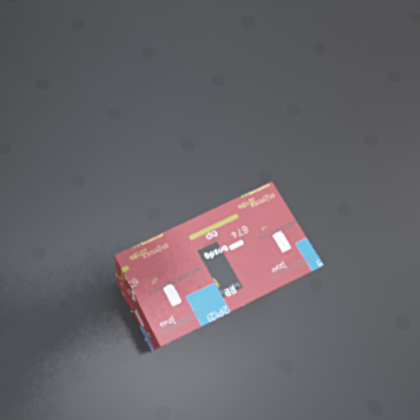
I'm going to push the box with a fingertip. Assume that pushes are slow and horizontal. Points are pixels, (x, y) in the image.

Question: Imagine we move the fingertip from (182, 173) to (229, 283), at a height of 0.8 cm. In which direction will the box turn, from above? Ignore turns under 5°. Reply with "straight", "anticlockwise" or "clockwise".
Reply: clockwise

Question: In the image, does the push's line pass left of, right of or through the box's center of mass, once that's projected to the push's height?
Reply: Right of it

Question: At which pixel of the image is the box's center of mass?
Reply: (205, 275)

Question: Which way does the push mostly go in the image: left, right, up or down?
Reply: down
